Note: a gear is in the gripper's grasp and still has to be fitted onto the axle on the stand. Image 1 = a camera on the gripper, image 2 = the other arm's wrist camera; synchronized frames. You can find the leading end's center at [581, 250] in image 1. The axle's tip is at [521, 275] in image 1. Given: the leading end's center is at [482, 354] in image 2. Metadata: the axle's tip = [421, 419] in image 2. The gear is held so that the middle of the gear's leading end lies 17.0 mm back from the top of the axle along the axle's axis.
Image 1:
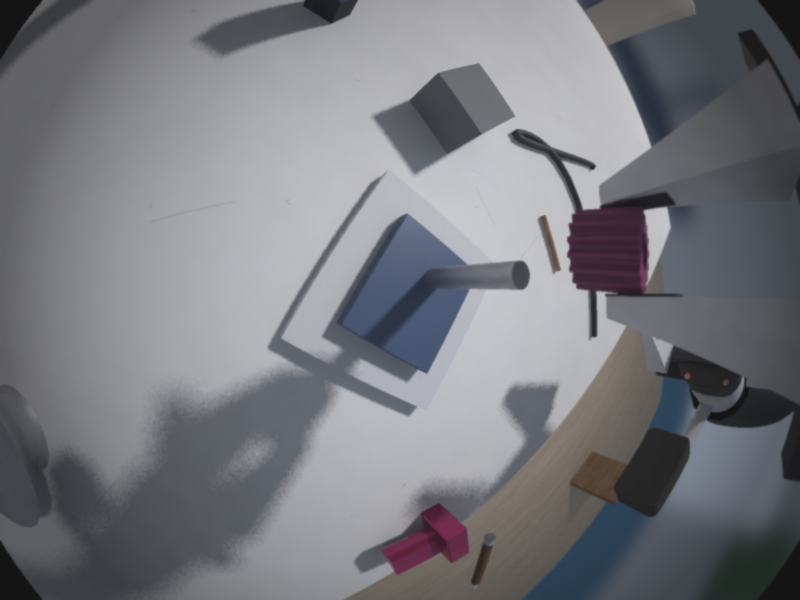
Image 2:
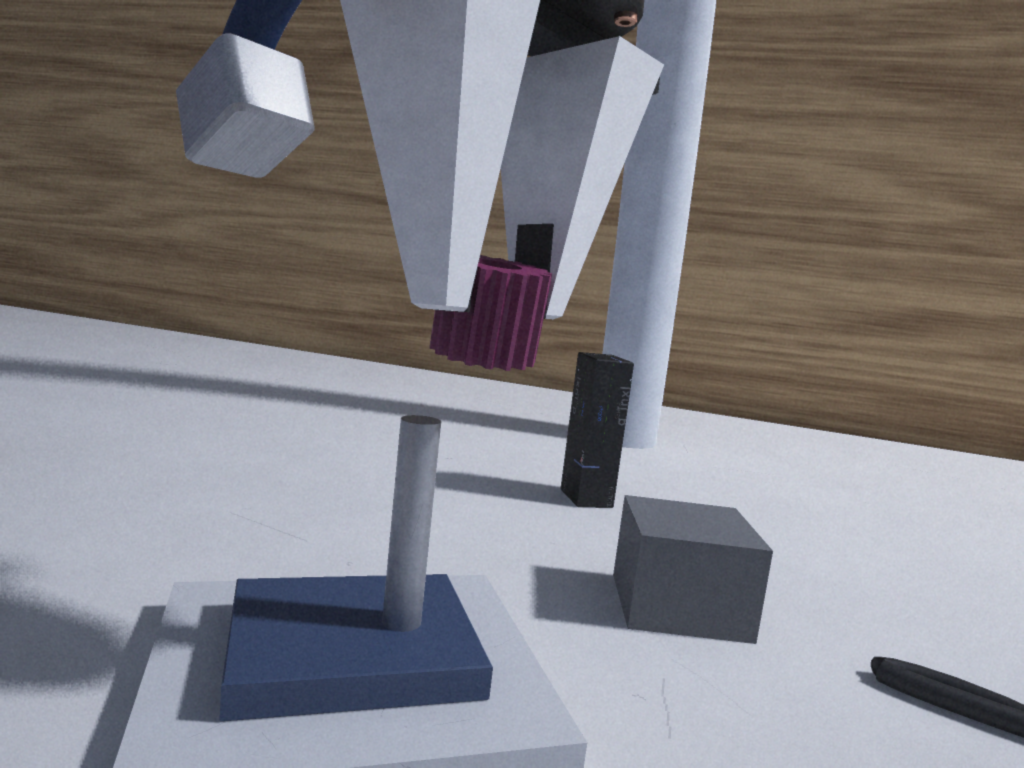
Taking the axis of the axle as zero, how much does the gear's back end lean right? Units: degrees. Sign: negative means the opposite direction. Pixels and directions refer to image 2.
+3
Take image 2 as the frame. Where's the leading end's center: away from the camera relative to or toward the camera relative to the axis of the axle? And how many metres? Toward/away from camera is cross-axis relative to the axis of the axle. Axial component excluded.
Toward, 0.0013 m
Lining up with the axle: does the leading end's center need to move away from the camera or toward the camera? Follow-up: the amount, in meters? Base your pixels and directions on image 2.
Away, 0.0013 m
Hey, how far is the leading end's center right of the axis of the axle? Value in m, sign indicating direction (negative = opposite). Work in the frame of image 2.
+0.0125
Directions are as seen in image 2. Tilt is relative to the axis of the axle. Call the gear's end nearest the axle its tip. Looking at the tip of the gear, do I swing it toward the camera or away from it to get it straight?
Toward
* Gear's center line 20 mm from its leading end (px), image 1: [642, 251]
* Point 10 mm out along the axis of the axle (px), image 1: [546, 274]
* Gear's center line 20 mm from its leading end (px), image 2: [497, 267]
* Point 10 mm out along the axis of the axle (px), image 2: [425, 377]
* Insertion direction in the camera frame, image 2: [-0.11, 0.98, 0.16]
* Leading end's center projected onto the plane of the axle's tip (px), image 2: [474, 426]
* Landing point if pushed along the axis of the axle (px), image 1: [538, 253]
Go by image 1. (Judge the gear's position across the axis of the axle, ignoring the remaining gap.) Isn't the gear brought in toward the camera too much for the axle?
No
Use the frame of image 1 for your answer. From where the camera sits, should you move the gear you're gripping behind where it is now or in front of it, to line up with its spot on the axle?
In front
